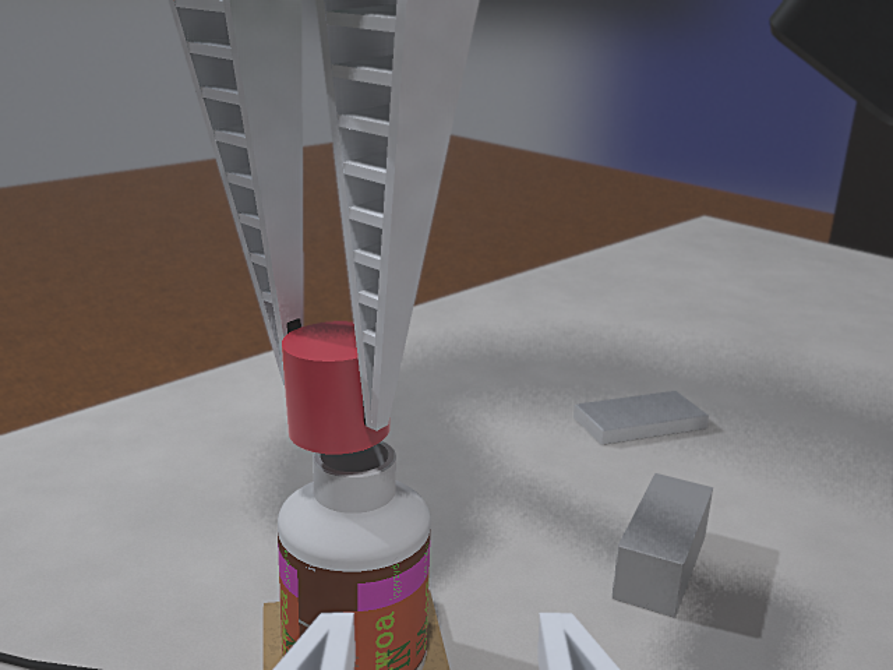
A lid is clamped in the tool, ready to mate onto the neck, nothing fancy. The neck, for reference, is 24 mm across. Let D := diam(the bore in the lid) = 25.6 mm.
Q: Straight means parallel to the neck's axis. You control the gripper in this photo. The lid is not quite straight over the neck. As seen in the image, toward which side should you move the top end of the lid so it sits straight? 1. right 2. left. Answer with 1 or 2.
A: 1

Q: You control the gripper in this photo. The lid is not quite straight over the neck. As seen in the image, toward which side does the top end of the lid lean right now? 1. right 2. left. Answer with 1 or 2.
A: 2

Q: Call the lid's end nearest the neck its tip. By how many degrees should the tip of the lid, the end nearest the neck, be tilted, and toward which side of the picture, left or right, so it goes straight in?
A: 2° to the left

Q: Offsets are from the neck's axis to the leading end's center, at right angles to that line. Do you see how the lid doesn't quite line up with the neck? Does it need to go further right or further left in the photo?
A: It needs to go further right.

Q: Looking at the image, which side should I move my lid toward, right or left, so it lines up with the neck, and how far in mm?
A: Right, 4.2 mm

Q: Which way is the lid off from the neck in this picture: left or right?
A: left

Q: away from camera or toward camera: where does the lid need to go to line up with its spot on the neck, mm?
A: away from camera, 1.6 mm
